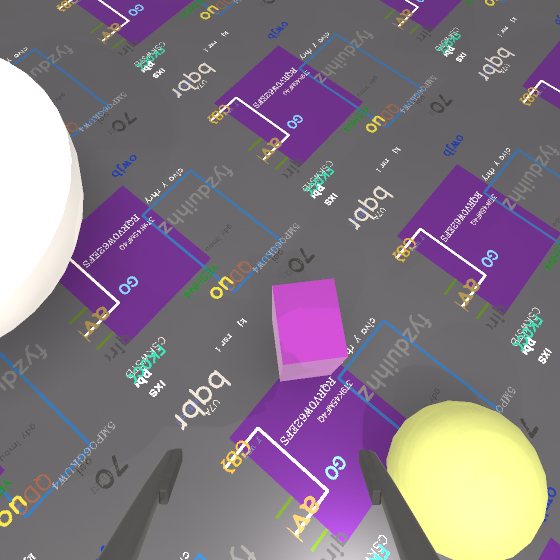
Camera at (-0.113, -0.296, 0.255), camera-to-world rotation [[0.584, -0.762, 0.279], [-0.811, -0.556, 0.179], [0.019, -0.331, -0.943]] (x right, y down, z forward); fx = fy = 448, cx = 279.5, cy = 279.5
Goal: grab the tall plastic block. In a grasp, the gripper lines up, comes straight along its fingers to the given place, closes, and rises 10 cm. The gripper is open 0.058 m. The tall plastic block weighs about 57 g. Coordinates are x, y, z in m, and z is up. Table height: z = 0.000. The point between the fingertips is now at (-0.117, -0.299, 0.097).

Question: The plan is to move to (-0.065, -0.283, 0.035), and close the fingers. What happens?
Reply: It's held firmly, and lifts cleanly.

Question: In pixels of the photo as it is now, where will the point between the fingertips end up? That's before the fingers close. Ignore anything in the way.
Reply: (306, 337)
